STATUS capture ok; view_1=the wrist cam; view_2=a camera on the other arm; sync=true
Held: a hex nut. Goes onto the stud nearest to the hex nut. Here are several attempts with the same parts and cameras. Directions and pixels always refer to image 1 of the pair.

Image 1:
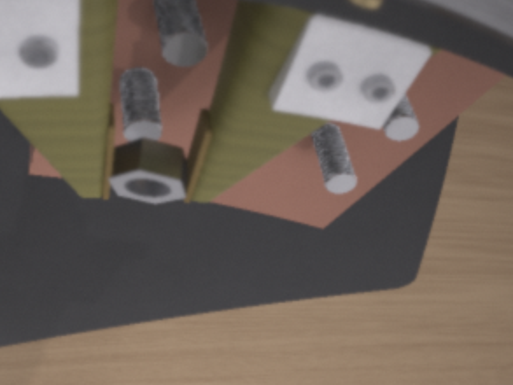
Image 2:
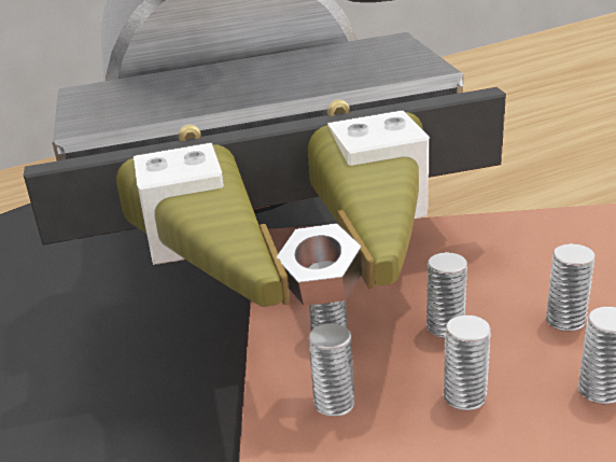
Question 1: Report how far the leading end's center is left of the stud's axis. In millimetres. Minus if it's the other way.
-1
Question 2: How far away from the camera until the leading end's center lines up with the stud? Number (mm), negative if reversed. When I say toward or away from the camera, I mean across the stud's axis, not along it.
4

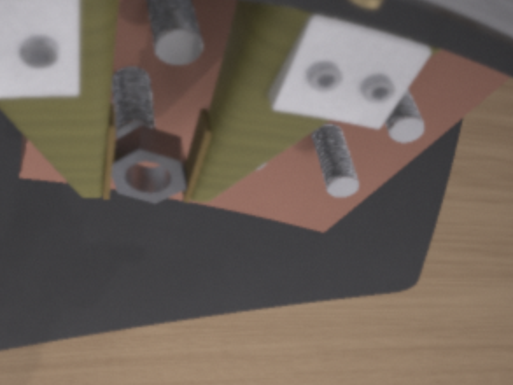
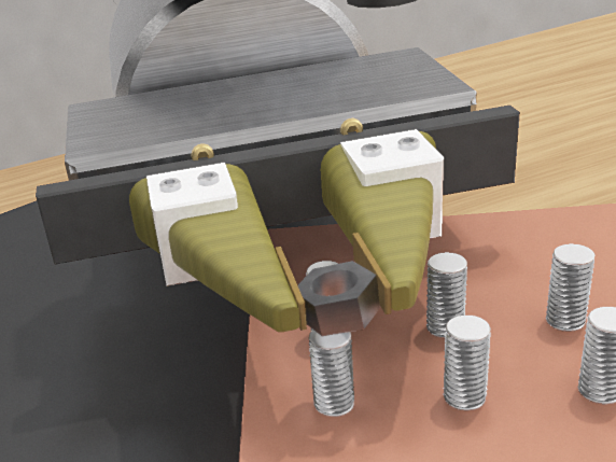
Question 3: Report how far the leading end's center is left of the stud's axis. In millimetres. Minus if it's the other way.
-2
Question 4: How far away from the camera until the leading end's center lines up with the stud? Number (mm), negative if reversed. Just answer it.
0

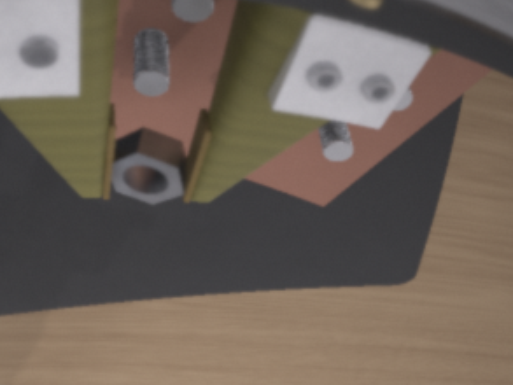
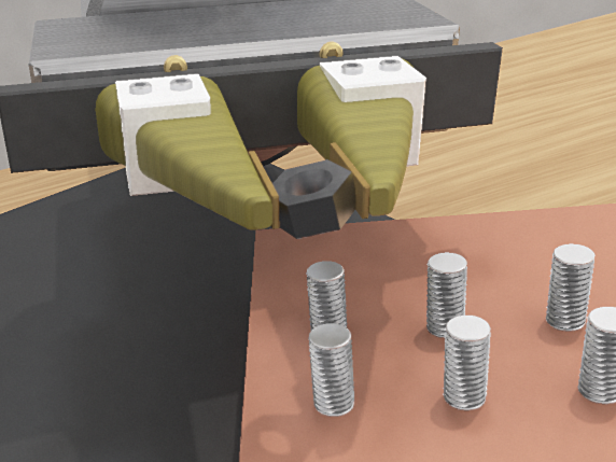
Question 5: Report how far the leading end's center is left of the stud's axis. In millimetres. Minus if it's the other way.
0
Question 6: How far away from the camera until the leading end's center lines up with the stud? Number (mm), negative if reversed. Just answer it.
3

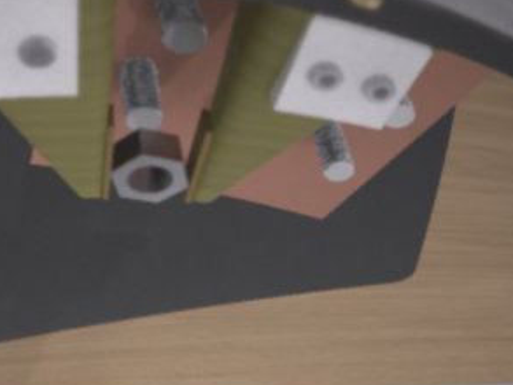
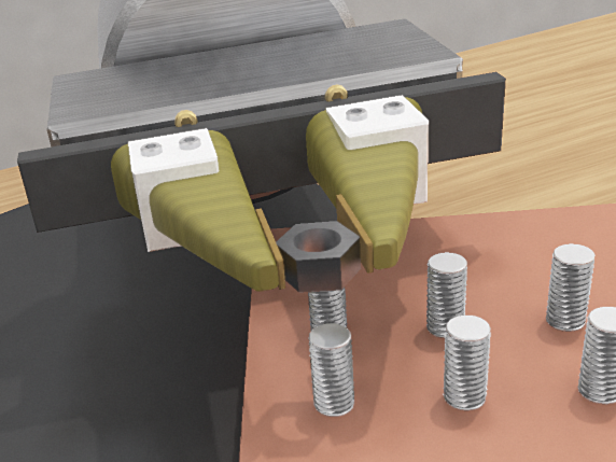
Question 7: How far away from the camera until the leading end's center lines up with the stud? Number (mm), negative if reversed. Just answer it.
3

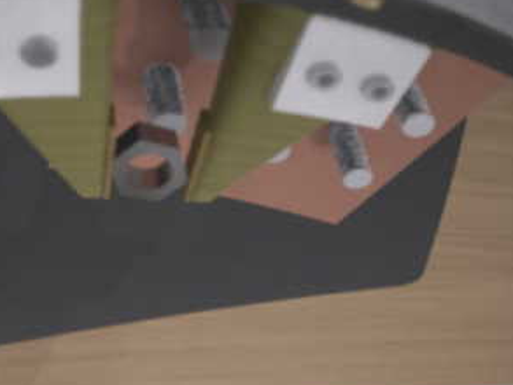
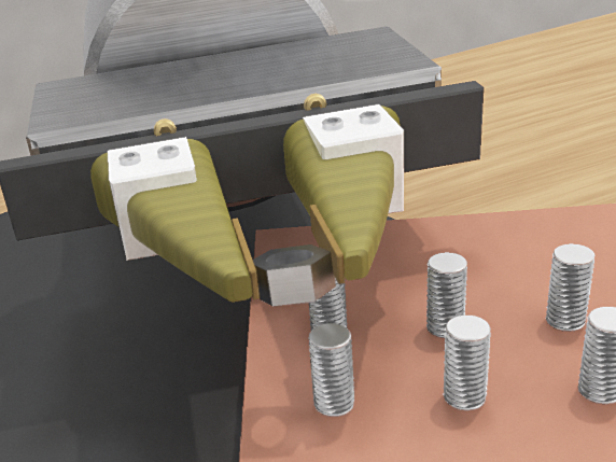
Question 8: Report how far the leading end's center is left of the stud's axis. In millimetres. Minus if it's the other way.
5
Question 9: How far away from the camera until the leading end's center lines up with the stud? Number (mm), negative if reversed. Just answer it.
3
